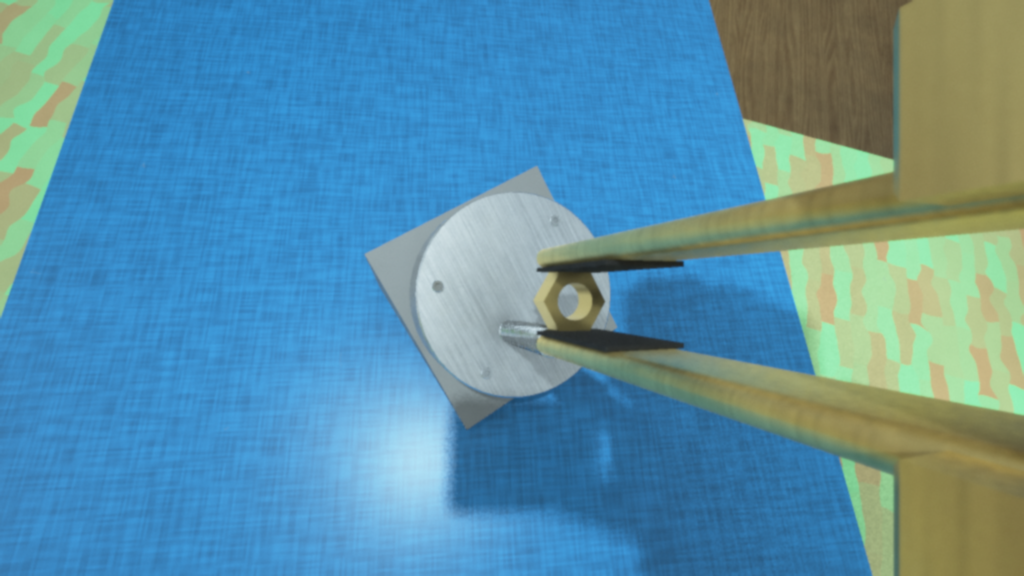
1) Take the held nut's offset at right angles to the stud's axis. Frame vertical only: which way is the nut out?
Toward the top
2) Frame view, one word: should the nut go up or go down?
down
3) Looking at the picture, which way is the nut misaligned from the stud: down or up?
Up
